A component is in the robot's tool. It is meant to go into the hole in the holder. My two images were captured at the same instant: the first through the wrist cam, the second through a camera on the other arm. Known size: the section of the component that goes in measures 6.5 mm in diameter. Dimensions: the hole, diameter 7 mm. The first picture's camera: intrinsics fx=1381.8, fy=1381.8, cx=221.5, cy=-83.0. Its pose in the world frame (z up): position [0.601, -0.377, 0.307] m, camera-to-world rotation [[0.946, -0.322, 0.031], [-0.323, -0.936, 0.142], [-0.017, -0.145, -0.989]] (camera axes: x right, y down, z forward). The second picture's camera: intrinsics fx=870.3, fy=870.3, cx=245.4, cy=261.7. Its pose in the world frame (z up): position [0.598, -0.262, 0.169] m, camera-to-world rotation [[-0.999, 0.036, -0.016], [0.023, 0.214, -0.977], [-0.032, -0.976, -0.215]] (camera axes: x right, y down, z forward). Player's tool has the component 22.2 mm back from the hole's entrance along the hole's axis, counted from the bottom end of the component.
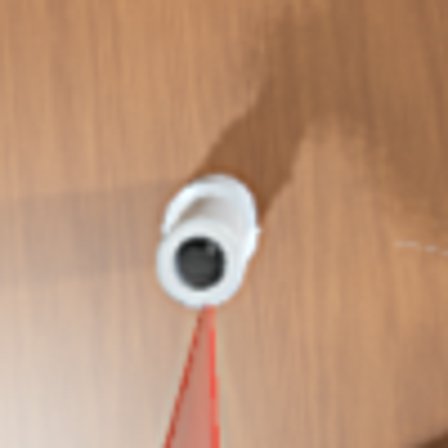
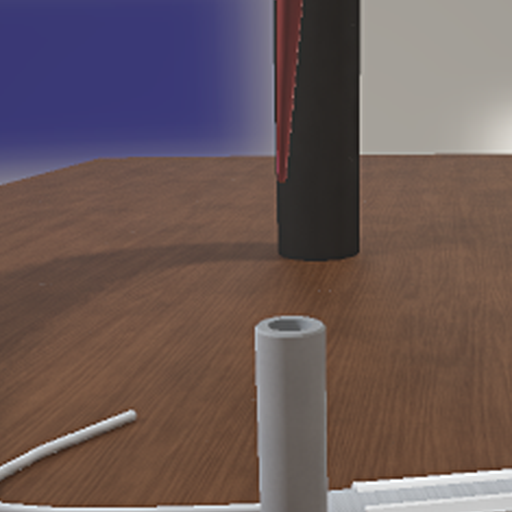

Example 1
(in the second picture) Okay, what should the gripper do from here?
Swing the component's rear end 4 degrees left and 12 degrees toward the camera, pivoting on its tip. Move the component 0.8 mm right and 2.9 mm toward the camera. Then slide it straight in.
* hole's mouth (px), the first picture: (199, 263)
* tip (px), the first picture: (207, 308)
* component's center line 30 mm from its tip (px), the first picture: (193, 429)
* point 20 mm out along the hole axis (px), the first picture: (193, 281)
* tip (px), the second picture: (281, 181)
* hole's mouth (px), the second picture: (290, 325)
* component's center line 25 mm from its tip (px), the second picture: (288, 18)
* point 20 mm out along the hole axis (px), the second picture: (287, 197)
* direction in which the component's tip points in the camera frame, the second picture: [-0.04, 1.00, 0.01]
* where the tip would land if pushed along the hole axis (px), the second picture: (284, 319)
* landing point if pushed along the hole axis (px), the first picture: (211, 284)

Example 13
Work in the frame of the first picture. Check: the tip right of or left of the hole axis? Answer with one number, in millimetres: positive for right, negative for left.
1.5

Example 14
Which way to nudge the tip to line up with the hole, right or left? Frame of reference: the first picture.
left

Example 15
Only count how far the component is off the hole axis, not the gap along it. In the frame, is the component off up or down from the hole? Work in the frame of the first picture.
down

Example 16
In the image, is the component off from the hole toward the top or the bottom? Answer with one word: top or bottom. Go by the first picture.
bottom
